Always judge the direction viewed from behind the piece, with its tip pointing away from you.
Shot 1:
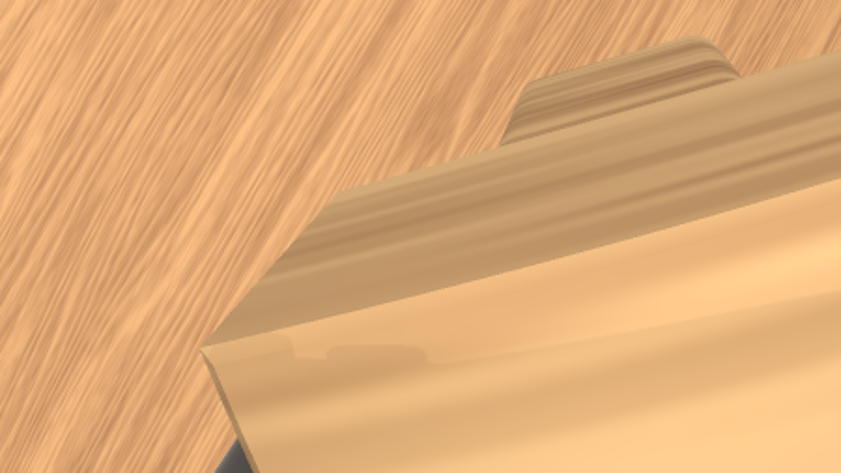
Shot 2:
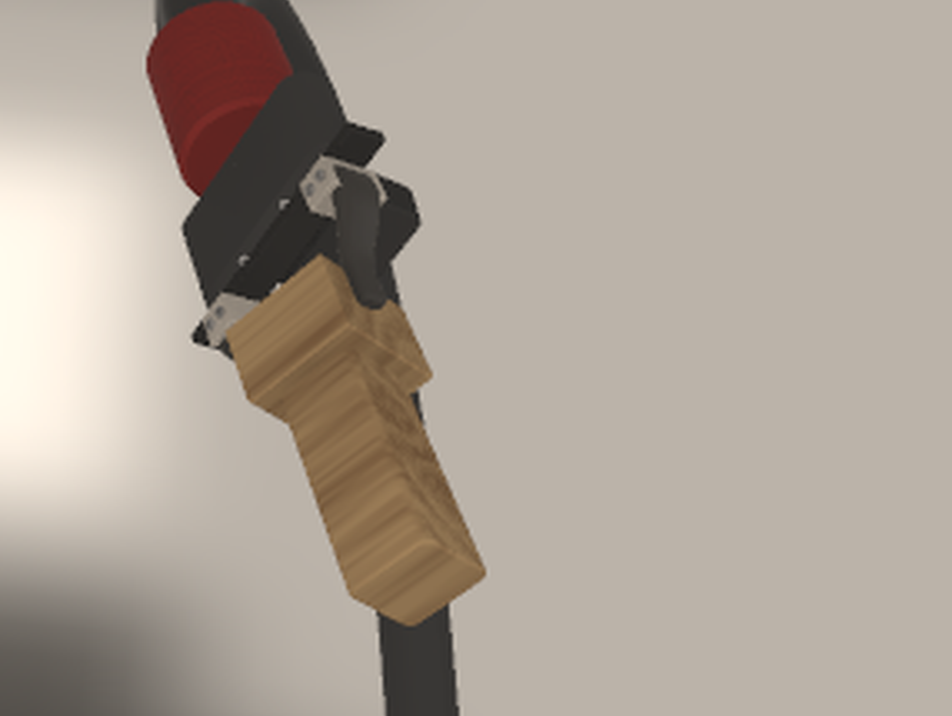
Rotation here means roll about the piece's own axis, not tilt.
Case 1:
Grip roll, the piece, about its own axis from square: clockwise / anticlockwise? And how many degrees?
16 degrees anticlockwise
